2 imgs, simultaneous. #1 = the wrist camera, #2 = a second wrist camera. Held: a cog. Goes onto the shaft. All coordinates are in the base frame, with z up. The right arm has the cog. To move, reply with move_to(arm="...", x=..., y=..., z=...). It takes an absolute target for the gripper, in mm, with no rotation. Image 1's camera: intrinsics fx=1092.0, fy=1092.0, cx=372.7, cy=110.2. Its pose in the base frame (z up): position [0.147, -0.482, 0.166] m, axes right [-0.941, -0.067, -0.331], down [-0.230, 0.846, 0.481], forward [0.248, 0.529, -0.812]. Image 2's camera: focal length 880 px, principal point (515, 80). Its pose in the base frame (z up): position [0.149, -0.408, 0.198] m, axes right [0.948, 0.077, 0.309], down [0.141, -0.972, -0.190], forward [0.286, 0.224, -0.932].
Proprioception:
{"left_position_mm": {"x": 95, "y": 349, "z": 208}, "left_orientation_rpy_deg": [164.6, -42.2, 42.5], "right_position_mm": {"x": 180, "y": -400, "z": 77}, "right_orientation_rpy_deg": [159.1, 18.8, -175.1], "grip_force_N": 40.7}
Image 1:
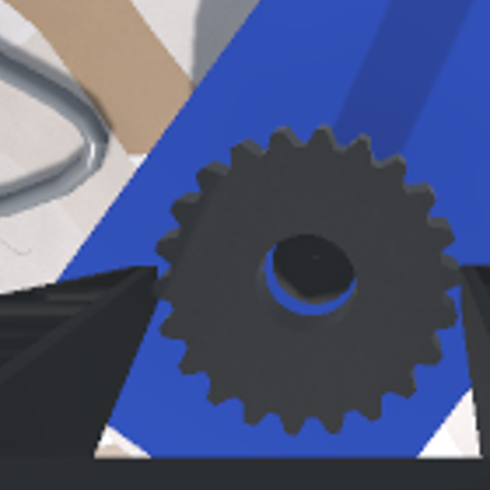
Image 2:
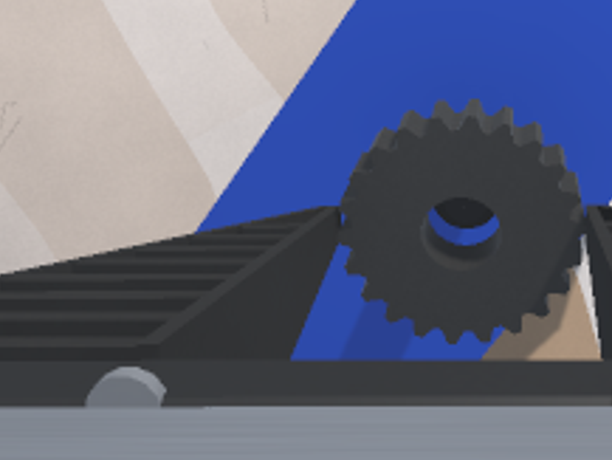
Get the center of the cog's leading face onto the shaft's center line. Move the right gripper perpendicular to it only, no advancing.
move_to(arm="right", x=180, y=-400, z=77)
